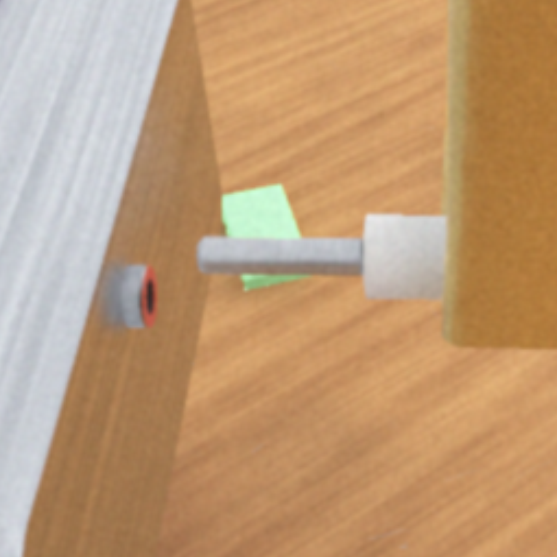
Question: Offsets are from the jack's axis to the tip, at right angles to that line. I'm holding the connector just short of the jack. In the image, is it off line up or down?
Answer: up

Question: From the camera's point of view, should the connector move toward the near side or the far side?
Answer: Toward the far side.

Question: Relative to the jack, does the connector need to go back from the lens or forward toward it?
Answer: Back from the lens, 14 mm.
